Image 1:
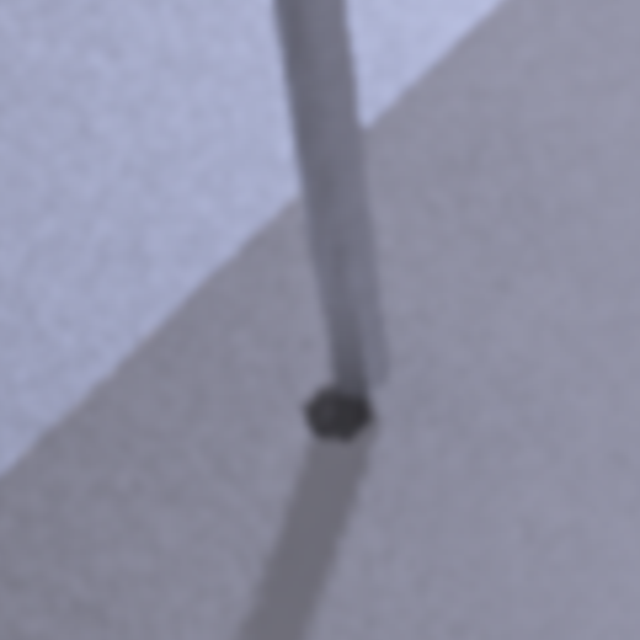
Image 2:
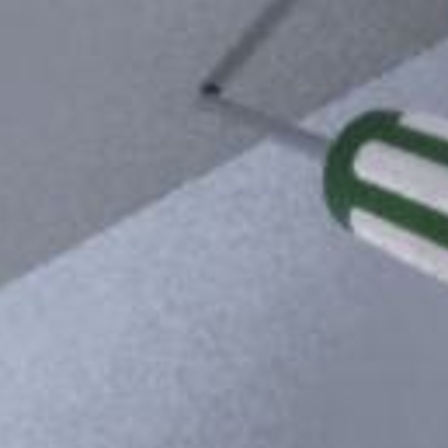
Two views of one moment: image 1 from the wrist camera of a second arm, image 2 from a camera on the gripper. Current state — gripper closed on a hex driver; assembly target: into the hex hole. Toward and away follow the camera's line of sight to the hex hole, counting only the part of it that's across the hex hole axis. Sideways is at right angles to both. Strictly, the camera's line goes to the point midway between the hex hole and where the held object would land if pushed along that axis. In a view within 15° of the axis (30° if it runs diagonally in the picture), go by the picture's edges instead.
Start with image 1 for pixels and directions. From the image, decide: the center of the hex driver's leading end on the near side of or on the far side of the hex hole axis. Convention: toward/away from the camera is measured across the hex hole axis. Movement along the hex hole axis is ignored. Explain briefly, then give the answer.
Image 1: leading end at [360, 375], hex hole at [337, 411]
Image 2: leading end at [203, 102], hex hole at [211, 94]
Let g be the gap along the axis, d the offset away from image 1's camera, and s the offset to the right in image 1
s ≈ 1.6 mm
In image 1 it looks 2.0 mm out along the axis: 0.57 g + 0.82 d - 0.01 s = 2.0
In image 2 it looks 1.7 mm across the axis (down is positive): 0.99 d + 0.15 s = 1.7
Solving: g = 1.4 mm, d = 1.5 mm
=> Far side

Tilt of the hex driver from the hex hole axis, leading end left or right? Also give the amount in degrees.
Right, 1°

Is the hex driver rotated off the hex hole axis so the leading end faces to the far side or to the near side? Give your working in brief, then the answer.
If it were straight, the hex driver would be seen about 35° from end-on
It's seen about 32° from end-on
Its back end leans 35 - 32 = 3° to the near side, so its leading end points to the far side
=> Far side
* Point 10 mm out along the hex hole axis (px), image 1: [324, 311]
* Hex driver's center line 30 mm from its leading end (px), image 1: [318, 64]
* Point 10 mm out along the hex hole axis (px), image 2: [237, 108]
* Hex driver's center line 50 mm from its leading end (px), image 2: [376, 171]
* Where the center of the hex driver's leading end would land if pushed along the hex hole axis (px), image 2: [200, 100]
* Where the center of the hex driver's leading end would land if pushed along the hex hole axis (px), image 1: [361, 387]

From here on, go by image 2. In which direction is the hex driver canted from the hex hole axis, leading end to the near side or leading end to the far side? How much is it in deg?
0°
